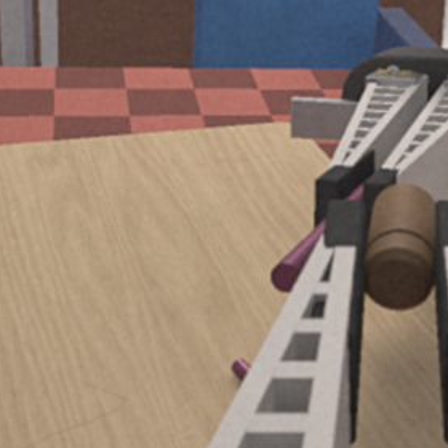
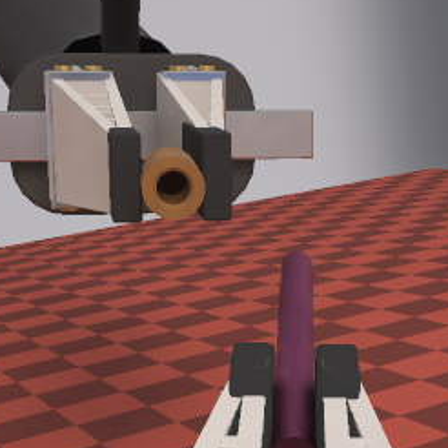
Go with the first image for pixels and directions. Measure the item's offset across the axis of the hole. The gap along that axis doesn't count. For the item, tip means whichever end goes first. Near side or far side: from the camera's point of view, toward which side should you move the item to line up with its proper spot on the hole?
Near side

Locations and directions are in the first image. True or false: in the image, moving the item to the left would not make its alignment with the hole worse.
False

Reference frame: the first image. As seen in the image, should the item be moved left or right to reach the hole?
Right

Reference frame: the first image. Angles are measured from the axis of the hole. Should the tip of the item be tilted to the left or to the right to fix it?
The tip should be tilted to the right.

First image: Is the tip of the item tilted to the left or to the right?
The tip is tilted to the left.

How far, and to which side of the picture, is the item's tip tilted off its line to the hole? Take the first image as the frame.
11° to the left

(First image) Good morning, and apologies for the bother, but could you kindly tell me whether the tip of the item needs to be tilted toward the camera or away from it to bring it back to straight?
Away
